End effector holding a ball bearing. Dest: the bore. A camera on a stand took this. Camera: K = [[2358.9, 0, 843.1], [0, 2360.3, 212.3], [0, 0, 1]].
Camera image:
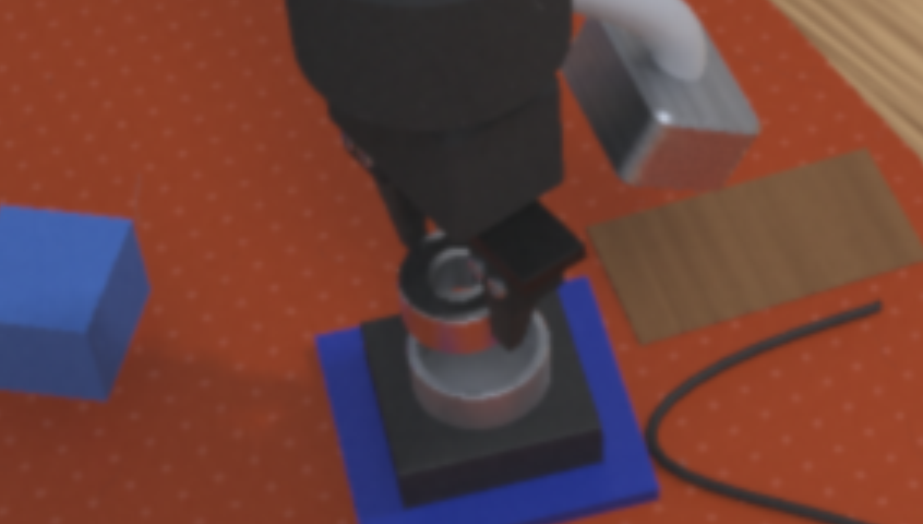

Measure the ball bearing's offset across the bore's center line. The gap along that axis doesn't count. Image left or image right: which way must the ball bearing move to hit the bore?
Image right

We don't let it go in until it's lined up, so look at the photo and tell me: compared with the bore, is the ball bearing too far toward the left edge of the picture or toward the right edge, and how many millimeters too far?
Toward the left edge, 2.7 mm

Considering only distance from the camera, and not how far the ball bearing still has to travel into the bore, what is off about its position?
It is too far from the camera

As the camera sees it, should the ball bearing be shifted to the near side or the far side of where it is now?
the near side

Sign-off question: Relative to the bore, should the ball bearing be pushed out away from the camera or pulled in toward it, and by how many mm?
In toward the camera, 2.9 mm
